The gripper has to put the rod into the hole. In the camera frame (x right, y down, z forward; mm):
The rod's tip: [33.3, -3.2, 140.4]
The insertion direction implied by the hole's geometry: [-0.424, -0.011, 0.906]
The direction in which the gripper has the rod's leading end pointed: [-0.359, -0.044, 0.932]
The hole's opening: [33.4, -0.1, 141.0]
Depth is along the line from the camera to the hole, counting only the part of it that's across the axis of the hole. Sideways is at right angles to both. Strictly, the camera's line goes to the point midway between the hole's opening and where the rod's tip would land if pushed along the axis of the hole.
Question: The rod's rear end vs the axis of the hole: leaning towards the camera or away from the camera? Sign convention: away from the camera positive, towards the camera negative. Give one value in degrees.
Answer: -4

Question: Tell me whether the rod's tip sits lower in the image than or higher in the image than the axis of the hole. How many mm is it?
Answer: higher, 3 mm

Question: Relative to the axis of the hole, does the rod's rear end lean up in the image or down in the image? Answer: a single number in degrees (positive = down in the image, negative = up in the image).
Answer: 2
